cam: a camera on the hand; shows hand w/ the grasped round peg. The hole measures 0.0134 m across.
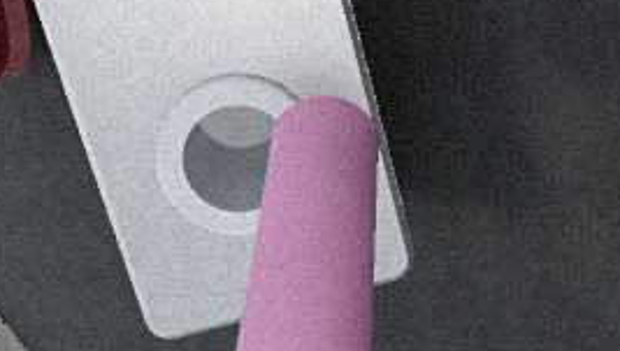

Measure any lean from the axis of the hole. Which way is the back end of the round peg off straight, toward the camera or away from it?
Away from the camera, by 15.1°.
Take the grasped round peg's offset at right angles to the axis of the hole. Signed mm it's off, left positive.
-11 mm
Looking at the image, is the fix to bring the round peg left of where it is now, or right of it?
The fix is to bring it left.
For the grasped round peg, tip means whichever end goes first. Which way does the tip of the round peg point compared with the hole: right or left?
Right
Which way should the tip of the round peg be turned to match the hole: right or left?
Left
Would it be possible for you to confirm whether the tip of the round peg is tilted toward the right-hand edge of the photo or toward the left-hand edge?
It is tilted toward the right-hand edge.
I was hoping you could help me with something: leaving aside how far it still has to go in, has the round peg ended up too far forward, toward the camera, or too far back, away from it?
forward
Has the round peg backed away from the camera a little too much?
No
